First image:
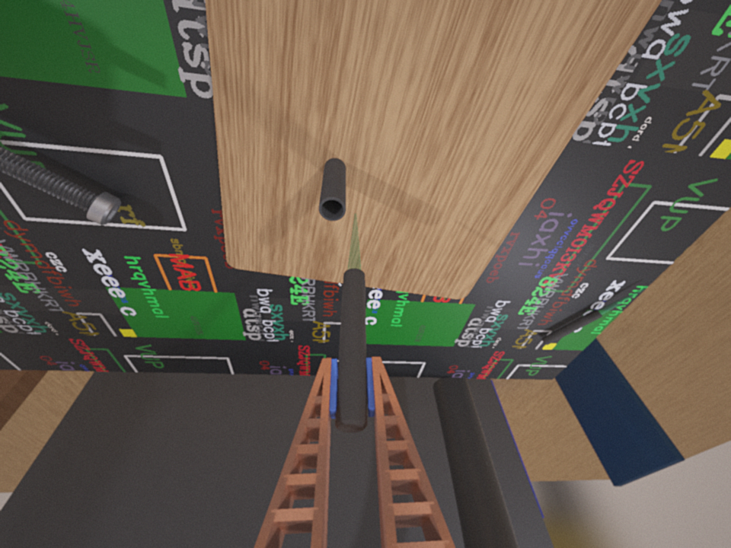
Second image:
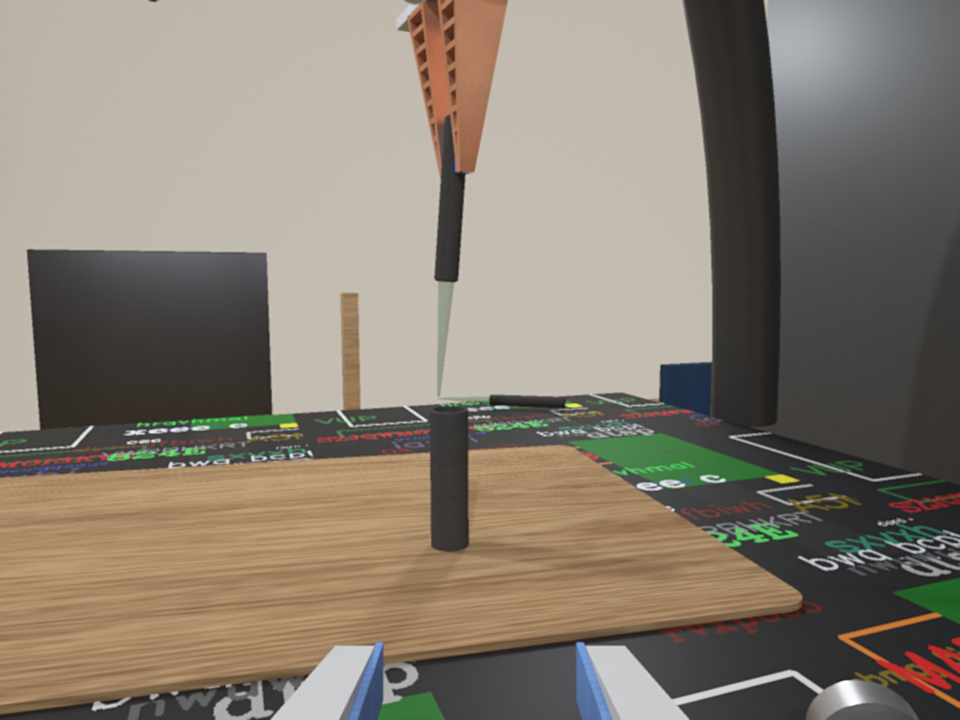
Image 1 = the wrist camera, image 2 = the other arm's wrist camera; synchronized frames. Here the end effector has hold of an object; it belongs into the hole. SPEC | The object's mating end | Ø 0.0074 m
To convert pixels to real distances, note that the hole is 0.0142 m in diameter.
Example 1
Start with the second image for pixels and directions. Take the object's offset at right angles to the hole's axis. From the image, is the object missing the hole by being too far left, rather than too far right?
Yes
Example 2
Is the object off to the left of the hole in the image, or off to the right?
It's off to the left.
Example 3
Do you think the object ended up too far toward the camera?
No
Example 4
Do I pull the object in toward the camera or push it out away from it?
Pull it in toward the camera, 13.8 mm.
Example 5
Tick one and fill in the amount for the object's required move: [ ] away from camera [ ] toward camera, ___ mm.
Toward camera, 13.8 mm
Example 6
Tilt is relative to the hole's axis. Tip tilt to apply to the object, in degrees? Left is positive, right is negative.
-4°
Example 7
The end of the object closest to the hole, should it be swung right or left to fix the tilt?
It should be swung right.
